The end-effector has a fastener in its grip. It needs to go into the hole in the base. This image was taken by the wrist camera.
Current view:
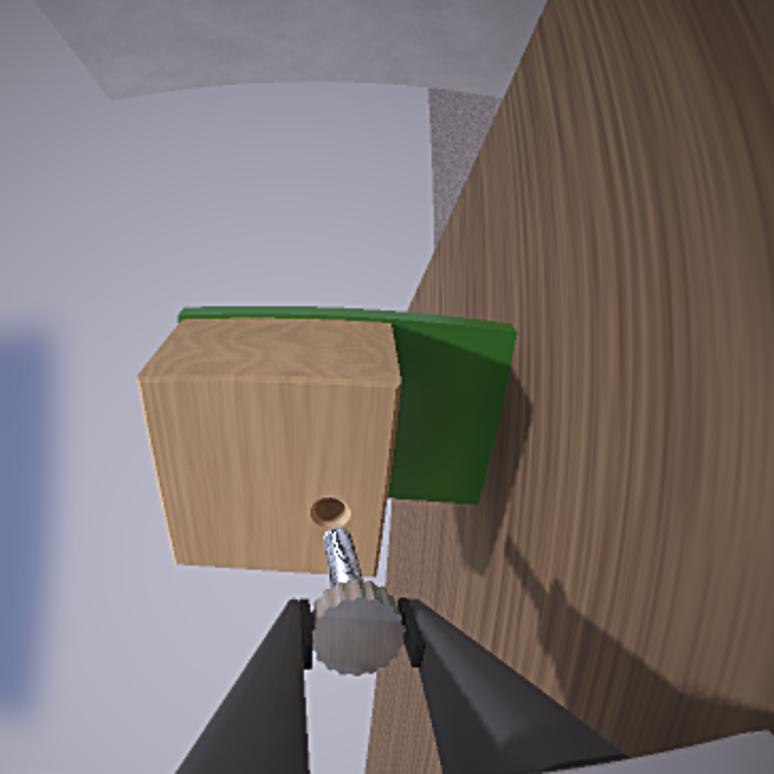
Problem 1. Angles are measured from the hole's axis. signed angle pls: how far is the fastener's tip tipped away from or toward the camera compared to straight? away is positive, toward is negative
+19°
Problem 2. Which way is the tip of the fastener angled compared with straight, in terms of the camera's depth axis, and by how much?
Away from the camera, 19°
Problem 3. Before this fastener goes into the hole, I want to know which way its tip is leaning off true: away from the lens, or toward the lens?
Away from the lens
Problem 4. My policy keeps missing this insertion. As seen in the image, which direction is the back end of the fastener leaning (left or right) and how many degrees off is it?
Right, 6 degrees
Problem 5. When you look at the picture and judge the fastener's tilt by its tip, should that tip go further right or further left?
The tip should go further right.
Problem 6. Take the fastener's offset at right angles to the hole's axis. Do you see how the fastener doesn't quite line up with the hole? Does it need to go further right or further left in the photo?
It needs to go further left.
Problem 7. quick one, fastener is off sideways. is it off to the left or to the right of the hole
to the right
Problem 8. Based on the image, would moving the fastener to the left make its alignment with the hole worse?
No
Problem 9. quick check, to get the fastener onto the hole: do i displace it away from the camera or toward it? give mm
away from the camera, 1.7 mm
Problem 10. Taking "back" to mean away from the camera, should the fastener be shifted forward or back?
back
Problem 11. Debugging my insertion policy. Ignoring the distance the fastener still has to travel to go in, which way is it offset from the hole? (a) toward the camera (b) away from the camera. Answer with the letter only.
a
